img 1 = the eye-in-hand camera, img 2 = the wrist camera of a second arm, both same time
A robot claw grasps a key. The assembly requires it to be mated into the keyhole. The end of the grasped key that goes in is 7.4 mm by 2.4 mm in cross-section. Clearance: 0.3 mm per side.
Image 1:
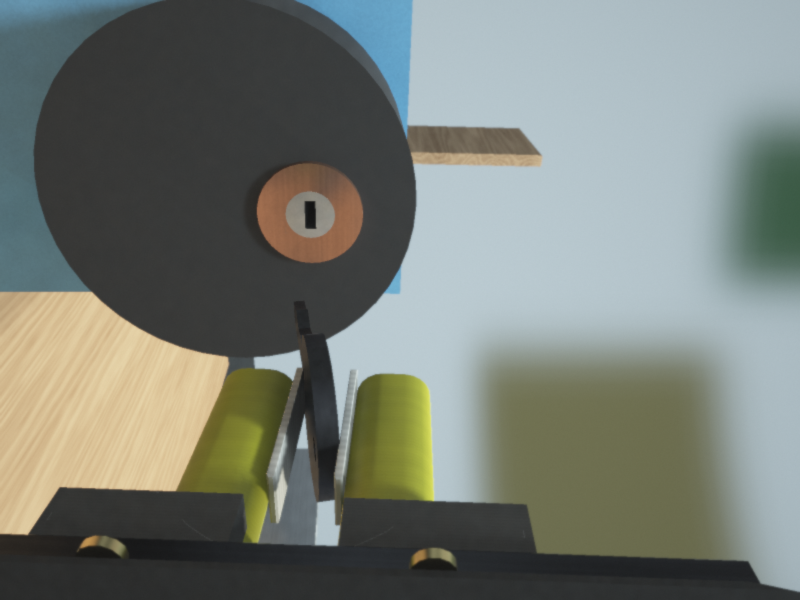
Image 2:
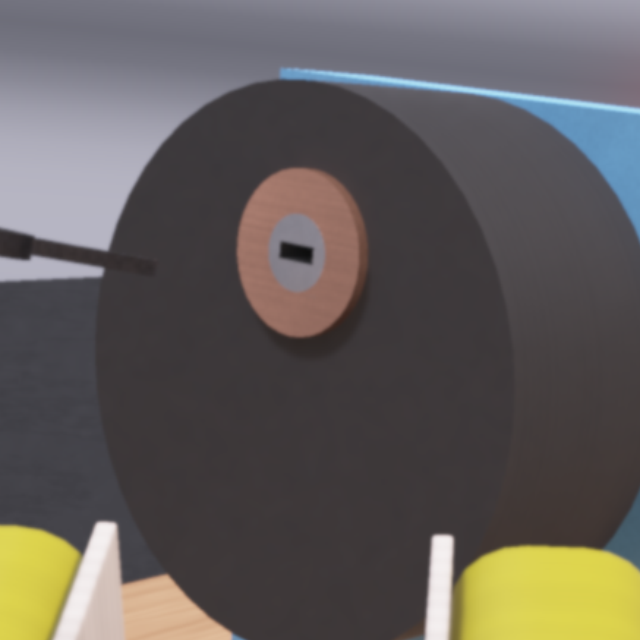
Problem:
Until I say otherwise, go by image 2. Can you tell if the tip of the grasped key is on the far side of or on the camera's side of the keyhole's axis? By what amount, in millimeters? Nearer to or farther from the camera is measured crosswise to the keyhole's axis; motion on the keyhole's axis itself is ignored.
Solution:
7.1 mm to the camera's side
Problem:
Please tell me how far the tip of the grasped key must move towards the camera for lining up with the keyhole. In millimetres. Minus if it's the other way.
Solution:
-7.1
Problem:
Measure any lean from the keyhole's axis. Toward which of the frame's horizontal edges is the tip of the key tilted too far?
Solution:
Toward the bottom edge
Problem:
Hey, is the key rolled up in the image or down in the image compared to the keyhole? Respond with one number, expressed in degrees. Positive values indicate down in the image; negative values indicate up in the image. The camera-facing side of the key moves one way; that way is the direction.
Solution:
0
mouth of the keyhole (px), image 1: (310, 215)
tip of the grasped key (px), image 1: (299, 305)
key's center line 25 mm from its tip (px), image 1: (310, 366)
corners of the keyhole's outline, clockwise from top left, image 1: (304, 201), (315, 201), (316, 228), (305, 228)
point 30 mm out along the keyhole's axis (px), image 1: (302, 260)
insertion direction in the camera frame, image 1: [-0.07, -0.48, 0.88]
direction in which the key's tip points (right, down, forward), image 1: [-0.23, -0.47, 0.85]
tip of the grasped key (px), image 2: (151, 267)
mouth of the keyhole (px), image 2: (296, 252)
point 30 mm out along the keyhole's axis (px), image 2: (163, 256)
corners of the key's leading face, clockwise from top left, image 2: (148, 258), (158, 260), (154, 276), (145, 274)
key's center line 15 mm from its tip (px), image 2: (74, 253)
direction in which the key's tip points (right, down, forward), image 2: [0.59, 0.10, 0.80]
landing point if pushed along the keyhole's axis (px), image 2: (326, 261)
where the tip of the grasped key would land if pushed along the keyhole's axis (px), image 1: (309, 239)
